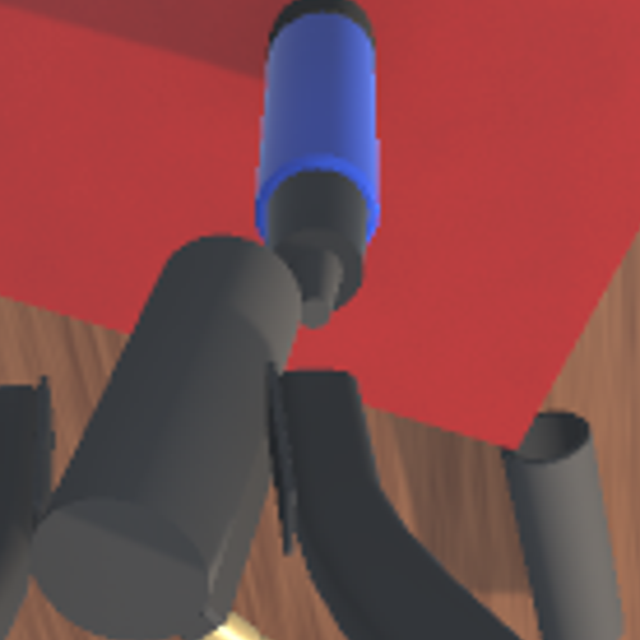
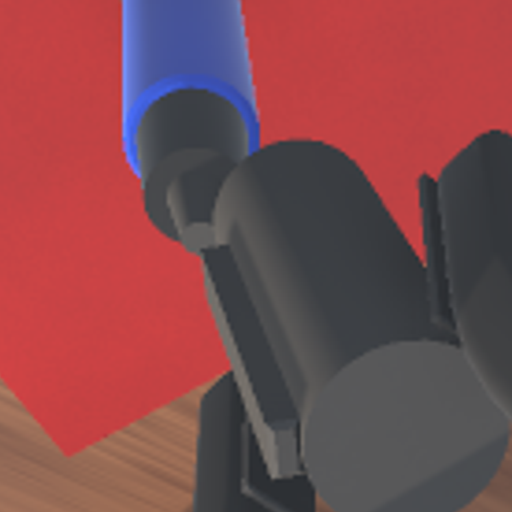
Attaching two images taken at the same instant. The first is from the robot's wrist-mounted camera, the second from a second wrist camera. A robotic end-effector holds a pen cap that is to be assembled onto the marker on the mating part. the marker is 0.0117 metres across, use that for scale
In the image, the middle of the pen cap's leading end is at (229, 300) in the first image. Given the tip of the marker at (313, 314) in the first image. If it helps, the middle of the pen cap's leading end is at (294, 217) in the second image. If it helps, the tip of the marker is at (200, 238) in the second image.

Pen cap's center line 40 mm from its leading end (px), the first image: (131, 541)
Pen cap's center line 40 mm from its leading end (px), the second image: (394, 411)
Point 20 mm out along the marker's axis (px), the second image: (209, 348)
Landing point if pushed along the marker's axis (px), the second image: (290, 198)
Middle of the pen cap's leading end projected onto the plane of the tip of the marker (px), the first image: (231, 280)
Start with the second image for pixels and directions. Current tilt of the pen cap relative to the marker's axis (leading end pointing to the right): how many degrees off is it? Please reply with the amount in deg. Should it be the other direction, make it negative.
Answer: -6.4
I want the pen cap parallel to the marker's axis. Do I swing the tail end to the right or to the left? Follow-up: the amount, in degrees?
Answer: Left, 6.4 deg
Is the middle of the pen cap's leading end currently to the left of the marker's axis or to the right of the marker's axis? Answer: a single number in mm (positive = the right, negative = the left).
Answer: 9
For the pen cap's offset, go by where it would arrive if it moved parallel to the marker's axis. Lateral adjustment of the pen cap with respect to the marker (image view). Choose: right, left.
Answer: Left
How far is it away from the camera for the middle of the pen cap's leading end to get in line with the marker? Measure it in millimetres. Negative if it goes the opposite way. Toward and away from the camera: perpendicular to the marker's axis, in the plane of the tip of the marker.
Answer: 3
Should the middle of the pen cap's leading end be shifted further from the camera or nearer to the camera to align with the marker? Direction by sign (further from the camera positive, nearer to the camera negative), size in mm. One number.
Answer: 3
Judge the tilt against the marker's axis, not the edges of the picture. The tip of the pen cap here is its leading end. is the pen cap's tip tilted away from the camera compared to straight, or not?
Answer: yes
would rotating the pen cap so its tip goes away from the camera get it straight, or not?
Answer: no
